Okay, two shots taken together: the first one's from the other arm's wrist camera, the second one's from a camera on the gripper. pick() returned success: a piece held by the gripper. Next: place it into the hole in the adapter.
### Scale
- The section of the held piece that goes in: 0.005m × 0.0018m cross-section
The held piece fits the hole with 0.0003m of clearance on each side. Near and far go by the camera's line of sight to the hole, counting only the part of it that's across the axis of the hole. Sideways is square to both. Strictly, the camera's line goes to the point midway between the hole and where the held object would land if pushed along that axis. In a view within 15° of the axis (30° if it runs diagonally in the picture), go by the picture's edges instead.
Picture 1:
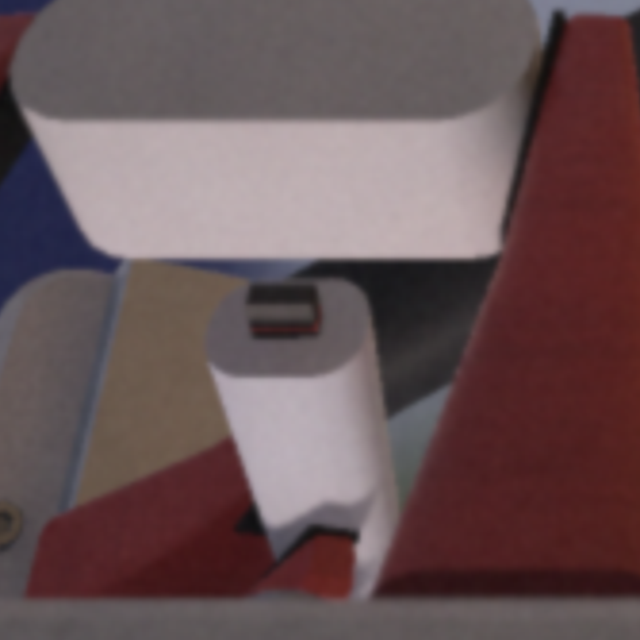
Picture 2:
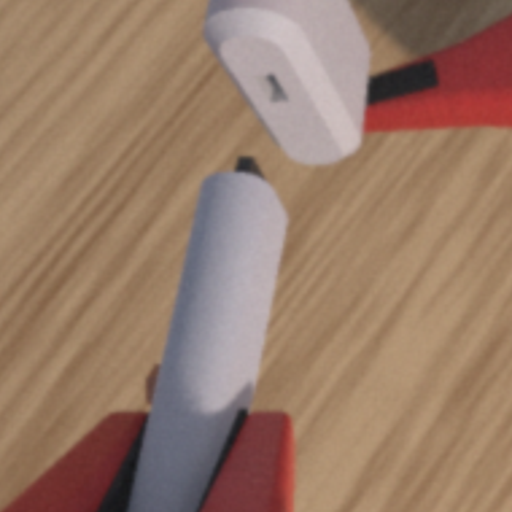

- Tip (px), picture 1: [280, 293]
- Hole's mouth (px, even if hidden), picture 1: [274, 194]
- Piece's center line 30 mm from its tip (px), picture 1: [324, 479]
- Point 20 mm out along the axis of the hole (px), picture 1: [327, 342]
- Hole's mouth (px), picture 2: [272, 88]
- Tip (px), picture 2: [252, 168]
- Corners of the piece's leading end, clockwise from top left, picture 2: [237, 156], [253, 155], [266, 180], [251, 181]
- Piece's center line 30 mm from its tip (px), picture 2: [200, 418]
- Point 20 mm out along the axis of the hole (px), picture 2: [248, 234]
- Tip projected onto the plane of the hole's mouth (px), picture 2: [267, 78]
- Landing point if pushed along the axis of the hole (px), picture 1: [243, 196]
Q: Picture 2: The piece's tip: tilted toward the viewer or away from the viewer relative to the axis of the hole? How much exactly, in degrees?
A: Away, 4.0°
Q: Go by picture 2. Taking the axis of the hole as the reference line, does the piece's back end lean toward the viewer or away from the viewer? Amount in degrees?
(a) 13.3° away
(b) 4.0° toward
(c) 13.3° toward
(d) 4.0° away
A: b
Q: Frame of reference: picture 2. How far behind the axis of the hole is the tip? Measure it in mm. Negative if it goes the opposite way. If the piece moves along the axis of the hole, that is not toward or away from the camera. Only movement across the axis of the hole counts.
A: -2
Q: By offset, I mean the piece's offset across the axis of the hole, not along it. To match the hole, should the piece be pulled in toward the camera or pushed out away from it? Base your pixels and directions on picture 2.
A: Pushed out
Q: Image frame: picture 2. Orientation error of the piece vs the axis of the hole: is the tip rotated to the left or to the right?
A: Right
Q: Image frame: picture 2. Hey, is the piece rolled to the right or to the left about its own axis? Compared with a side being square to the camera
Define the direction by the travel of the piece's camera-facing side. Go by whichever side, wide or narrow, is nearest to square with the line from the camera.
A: Left
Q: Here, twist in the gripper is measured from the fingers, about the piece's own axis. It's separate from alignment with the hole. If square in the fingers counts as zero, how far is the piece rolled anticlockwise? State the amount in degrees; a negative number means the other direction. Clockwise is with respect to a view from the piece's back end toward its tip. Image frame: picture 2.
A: 5.1
